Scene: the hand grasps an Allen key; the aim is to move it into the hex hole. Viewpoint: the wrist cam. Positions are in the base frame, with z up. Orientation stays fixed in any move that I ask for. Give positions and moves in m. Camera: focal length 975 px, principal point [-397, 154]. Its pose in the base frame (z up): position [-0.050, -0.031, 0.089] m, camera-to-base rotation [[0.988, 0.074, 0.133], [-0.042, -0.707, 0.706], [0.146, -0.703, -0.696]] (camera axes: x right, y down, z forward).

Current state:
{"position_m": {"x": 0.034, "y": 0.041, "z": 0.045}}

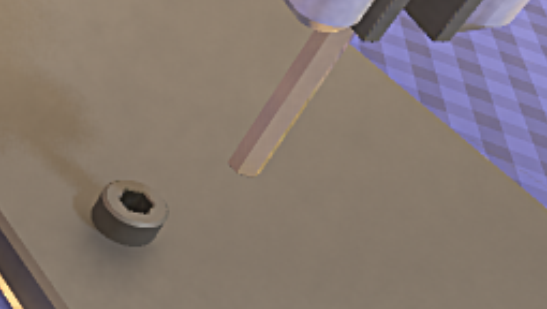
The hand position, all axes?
{"x": 0.034, "y": 0.041, "z": 0.045}
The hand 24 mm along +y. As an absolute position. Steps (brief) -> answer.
Now at {"x": 0.034, "y": 0.041, "z": 0.045}
Move by {"x": 0.000, "y": 0.024, "z": 0.000}
x: 0.034 + 0.000 = 0.034
y: 0.041 + 0.024 = 0.065
z: 0.045 + 0.000 = 0.045
Final answer: {"x": 0.034, "y": 0.065, "z": 0.045}
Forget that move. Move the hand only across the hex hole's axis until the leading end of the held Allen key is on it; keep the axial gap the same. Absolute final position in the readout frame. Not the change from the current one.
{"x": 0.029, "y": 0.046, "z": 0.044}
